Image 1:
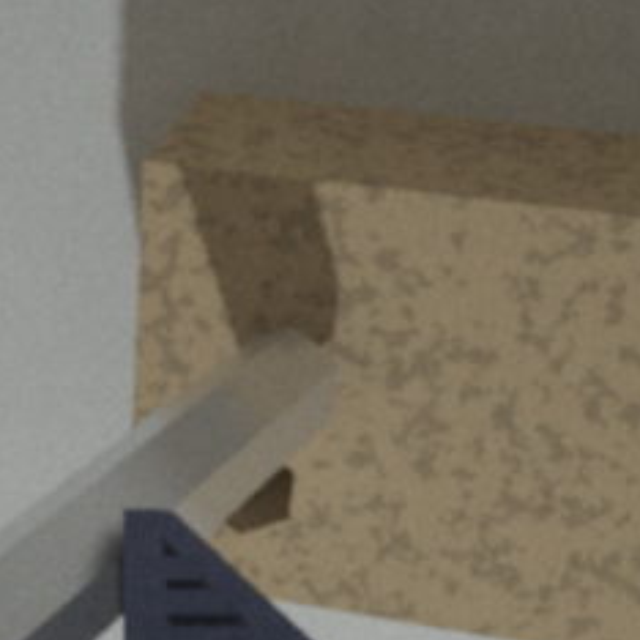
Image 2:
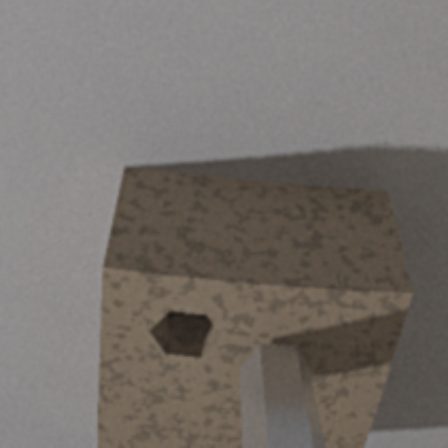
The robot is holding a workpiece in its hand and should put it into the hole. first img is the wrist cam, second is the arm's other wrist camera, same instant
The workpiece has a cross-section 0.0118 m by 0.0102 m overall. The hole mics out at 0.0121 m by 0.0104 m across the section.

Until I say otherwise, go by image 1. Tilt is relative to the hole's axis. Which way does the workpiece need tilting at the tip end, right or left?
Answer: Left
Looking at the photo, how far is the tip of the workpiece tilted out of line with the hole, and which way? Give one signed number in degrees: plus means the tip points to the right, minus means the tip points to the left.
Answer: 17°
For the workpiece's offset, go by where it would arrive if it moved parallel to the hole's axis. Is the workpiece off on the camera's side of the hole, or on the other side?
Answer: the camera's side
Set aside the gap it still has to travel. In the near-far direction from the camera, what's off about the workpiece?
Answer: It's too near the camera.
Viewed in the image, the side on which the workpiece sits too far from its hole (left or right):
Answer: Right
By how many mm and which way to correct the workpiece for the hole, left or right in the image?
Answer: 0.8 mm left
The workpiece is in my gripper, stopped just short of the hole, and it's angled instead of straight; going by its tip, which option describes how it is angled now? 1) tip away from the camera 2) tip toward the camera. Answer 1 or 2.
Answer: 2
